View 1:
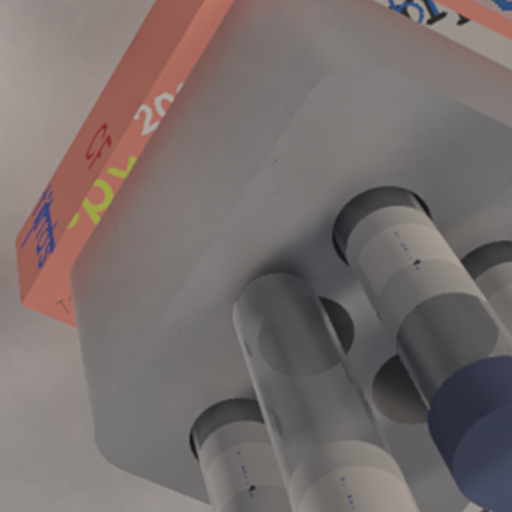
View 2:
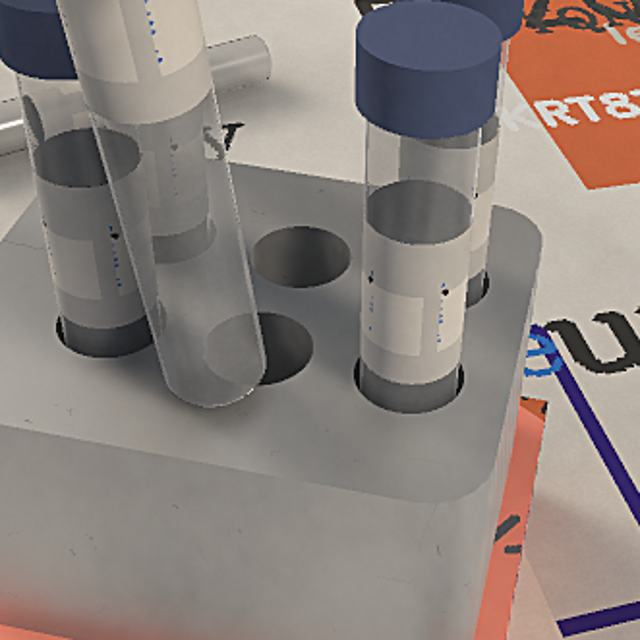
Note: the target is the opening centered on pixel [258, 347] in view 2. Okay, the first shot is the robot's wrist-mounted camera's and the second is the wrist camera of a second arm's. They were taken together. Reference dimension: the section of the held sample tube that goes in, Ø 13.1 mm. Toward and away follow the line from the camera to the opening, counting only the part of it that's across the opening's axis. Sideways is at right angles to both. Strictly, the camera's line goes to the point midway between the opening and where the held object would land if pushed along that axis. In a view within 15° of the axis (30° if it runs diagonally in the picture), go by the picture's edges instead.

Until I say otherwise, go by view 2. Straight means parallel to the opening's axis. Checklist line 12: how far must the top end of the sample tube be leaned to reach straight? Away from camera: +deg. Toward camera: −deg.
4.2°

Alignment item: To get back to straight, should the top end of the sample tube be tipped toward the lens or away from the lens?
The top end should be tipped 4.2° away from the lens.

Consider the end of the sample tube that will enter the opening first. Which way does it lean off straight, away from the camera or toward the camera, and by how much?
Away from the camera, 4.2°

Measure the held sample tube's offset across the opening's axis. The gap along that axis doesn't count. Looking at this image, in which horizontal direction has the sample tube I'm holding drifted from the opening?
To the left.

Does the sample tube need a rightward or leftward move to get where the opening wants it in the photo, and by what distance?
Rightward, 5.7 mm

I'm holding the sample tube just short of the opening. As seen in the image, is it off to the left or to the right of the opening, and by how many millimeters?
To the left, 5.7 mm

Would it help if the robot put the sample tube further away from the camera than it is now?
Yes

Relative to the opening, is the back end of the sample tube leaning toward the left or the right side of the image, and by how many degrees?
Toward the left side, 5.8 degrees
